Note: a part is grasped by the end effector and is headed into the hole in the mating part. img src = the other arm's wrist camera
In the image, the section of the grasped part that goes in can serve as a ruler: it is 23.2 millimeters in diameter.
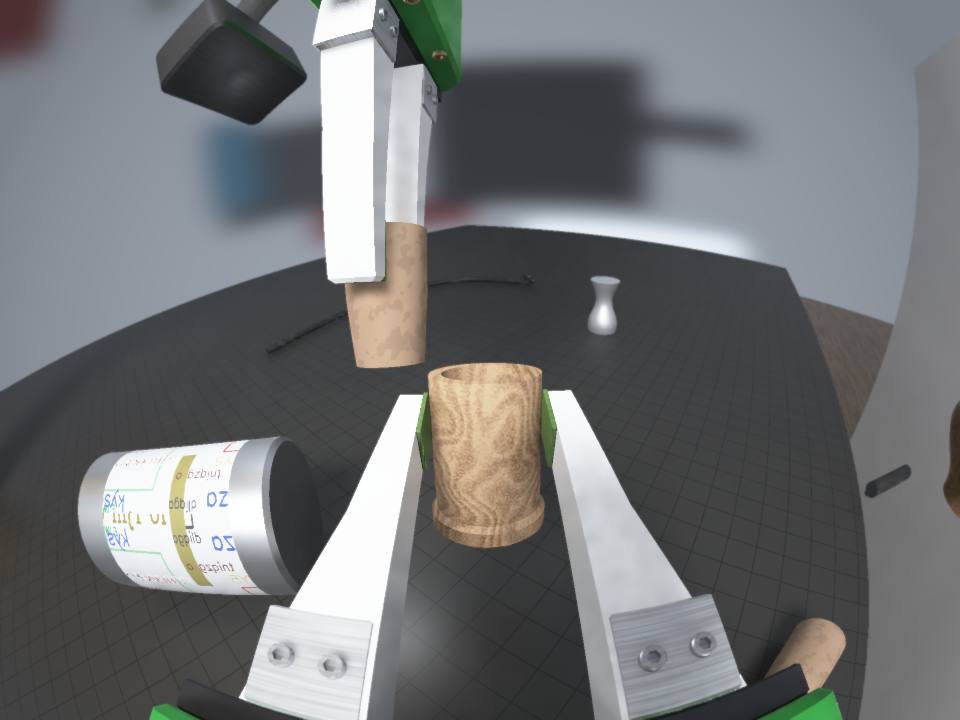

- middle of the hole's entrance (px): [484, 372]
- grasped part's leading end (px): [390, 363]
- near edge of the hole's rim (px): [491, 380]
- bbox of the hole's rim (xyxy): [441, 364, 528, 381]
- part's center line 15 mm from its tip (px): [387, 310]
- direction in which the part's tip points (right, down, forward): [0.05, 0.99, 0.11]
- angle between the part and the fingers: 5.5°
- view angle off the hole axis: 79.5°
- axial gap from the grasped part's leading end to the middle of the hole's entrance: 2.4 mm
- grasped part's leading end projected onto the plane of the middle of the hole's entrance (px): [391, 371]
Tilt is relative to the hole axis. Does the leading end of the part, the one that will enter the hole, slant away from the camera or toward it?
toward
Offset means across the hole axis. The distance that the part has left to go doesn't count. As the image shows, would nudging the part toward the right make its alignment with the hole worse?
No
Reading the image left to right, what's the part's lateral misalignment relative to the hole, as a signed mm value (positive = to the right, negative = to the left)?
-25.9 mm
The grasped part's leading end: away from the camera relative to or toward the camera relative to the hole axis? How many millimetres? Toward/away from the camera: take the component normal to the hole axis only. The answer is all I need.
7.8 mm away
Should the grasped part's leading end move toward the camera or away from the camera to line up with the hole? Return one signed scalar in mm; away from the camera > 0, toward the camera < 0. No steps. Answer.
-7.8
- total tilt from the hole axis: 2.8°
